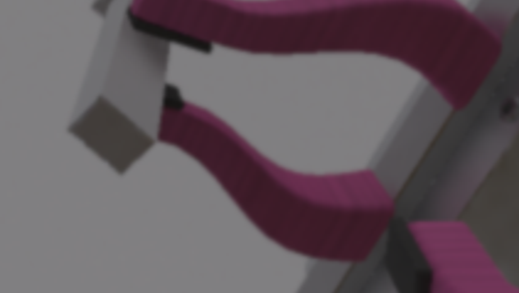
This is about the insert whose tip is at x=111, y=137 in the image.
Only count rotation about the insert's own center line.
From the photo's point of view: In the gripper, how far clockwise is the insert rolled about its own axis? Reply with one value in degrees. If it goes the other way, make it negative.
19
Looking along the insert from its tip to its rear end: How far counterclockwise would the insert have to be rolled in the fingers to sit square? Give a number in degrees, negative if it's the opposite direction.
19
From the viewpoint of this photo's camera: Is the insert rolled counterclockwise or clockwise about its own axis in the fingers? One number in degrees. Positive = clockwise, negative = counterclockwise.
19
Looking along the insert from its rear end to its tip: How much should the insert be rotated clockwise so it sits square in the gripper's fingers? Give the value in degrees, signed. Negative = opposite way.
19
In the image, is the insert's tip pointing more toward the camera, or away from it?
Toward
